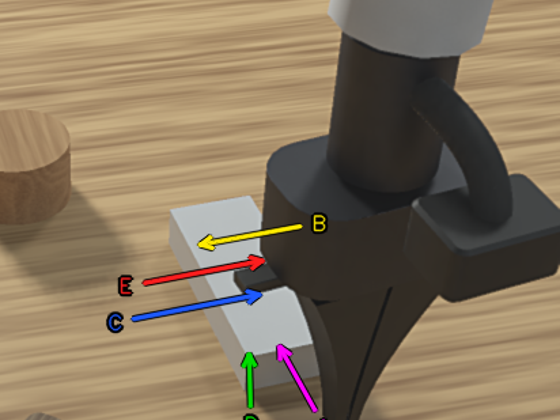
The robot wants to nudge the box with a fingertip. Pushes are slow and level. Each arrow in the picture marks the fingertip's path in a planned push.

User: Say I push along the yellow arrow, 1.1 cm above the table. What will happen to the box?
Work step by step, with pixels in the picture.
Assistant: The push goes from [300, 226] to [200, 244].
In the picture, it goes mostly left.
The center of mass is at [247, 287].
The push's line passes above the center of mass.
Pushing left, above the center of mass, turns it counterclockwise.
Answer: It slides, and turns counterclockwise by about 30° (seen from above).
